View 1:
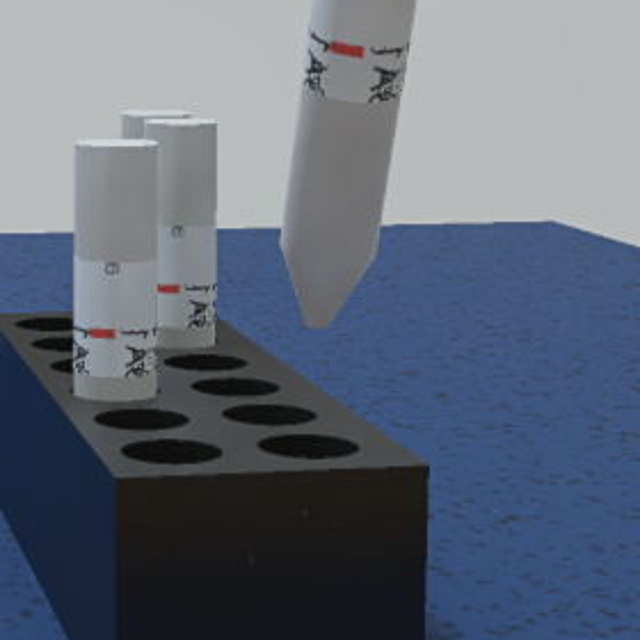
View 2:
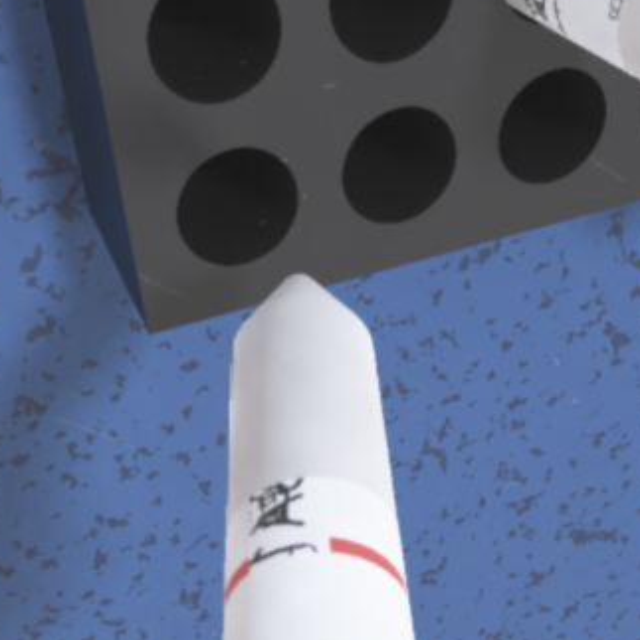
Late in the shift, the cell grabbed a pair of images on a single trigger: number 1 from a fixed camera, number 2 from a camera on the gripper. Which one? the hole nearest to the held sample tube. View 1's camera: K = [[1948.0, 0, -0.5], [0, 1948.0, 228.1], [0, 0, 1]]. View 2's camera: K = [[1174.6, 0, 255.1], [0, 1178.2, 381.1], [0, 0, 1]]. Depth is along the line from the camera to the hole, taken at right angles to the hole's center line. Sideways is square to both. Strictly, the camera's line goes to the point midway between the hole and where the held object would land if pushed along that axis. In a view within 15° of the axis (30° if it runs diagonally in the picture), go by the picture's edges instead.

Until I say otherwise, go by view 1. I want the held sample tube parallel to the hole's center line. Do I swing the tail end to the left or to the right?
Left

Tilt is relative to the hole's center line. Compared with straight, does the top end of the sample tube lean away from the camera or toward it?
toward

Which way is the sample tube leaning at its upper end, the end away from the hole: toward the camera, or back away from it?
Toward the camera

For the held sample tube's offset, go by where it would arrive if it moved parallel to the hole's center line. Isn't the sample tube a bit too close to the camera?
No

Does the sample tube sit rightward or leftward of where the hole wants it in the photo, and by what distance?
Rightward, 1.5 mm

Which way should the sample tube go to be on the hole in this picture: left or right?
left
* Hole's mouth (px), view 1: [308, 446]
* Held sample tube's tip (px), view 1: [316, 323]
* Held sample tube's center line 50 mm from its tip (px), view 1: [344, 134]
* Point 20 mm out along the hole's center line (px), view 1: [309, 365]
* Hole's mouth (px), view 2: [238, 208]
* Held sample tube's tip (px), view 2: [298, 288]
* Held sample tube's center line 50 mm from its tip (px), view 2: [309, 478]
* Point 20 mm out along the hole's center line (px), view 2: [271, 253]
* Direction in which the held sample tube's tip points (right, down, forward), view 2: [0.00, -0.60, 0.80]
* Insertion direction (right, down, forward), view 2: [-0.31, -0.53, 0.79]
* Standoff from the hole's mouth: 30.3 mm
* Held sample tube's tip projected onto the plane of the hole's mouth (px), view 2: [245, 215]
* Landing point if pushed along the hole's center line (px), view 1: [314, 444]
